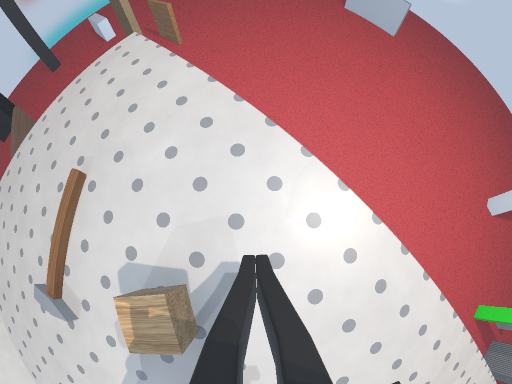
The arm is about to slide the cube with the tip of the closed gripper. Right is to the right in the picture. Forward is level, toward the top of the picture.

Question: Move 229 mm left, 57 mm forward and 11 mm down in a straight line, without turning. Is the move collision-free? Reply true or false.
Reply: true
